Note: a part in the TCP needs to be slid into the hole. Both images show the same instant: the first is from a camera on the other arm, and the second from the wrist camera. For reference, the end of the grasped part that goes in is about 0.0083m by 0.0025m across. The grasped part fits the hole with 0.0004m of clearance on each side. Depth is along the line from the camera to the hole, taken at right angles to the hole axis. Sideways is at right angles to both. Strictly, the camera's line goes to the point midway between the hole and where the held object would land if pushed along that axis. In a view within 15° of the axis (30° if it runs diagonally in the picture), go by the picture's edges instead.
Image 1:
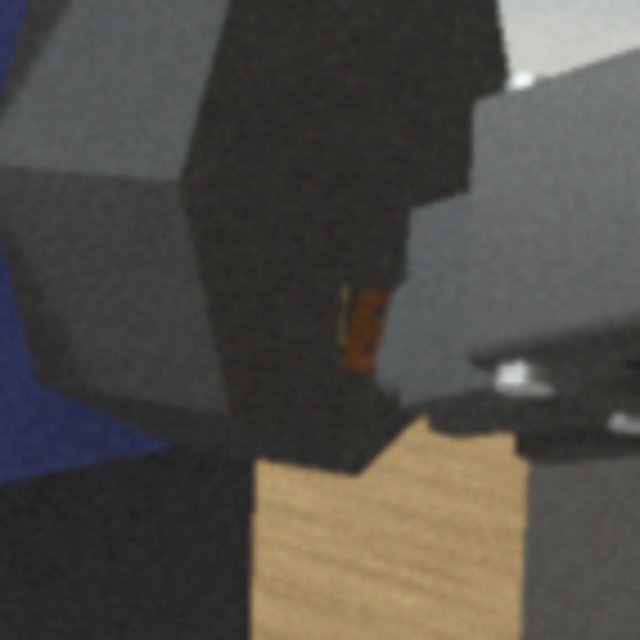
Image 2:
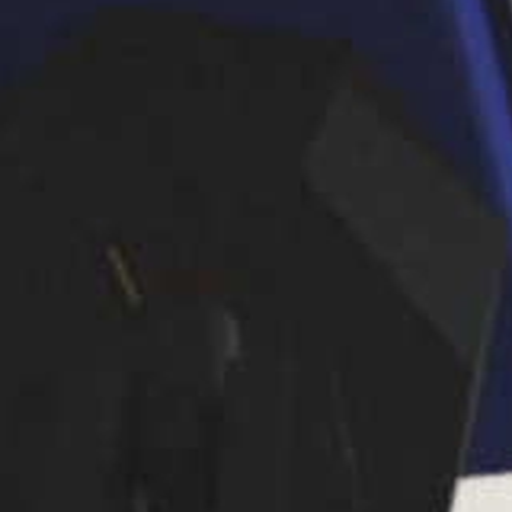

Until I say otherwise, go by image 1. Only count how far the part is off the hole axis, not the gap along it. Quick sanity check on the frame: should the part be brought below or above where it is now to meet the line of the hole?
Above
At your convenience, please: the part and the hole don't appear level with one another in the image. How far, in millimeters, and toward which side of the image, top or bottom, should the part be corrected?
Toward the top, 1.2 mm
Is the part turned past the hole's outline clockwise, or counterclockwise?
clockwise
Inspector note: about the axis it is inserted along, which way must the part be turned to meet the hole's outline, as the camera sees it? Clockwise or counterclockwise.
counterclockwise
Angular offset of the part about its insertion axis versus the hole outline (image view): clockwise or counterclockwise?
clockwise
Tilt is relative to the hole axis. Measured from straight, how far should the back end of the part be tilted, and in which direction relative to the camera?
12°, away from the camera
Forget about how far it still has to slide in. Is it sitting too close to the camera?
Yes
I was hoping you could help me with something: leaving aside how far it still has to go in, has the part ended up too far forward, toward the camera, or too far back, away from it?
forward
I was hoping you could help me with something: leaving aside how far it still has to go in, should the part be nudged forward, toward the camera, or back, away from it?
back
